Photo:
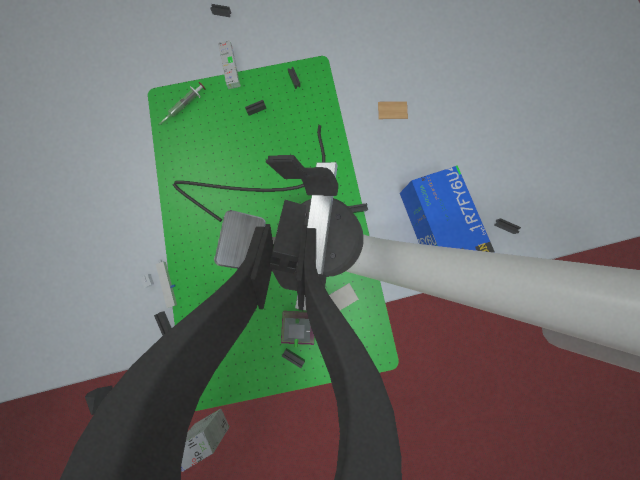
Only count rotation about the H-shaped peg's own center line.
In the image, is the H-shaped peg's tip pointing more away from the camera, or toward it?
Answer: away
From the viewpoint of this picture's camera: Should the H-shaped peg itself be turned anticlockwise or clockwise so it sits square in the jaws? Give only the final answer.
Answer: anticlockwise
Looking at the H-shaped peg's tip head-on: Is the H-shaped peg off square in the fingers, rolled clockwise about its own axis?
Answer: no
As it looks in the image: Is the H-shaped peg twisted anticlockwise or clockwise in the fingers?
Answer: clockwise
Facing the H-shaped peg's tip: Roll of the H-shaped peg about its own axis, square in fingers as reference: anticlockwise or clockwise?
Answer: anticlockwise
